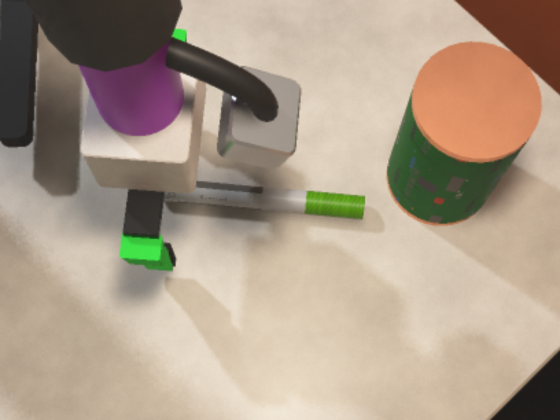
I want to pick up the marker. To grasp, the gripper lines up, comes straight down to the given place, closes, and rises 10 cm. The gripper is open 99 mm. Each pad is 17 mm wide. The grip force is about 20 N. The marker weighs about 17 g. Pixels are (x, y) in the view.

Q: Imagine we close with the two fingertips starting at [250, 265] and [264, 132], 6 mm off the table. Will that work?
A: Yes
